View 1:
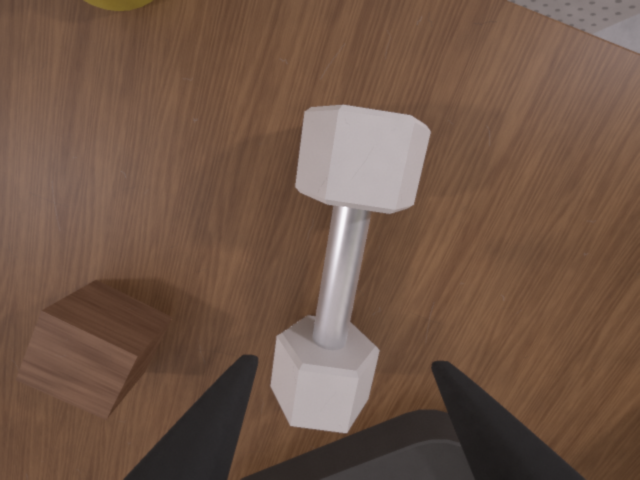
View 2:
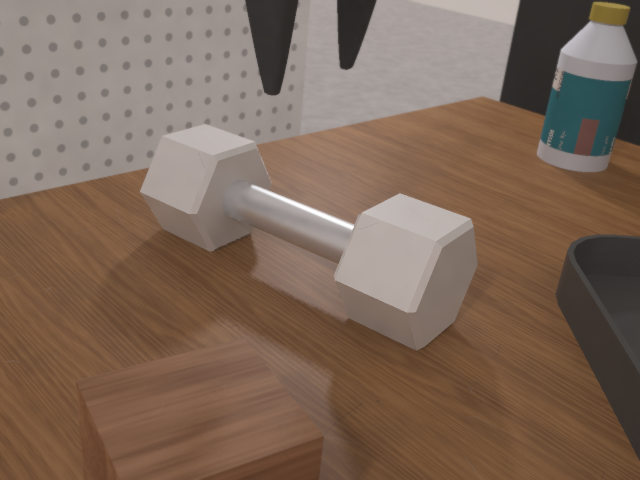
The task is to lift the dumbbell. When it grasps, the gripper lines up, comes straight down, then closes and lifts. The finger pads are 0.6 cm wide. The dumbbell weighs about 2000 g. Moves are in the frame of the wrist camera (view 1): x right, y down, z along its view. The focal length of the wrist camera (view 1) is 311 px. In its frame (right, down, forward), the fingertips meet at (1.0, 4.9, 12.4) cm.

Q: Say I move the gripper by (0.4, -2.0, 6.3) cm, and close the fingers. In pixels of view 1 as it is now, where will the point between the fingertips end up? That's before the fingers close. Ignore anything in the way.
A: (343, 289)

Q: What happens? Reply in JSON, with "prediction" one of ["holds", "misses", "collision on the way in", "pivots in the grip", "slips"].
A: {"prediction": "slips"}

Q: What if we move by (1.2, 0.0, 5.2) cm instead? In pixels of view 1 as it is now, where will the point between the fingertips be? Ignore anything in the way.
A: (359, 326)

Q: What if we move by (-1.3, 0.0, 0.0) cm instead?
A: (312, 363)
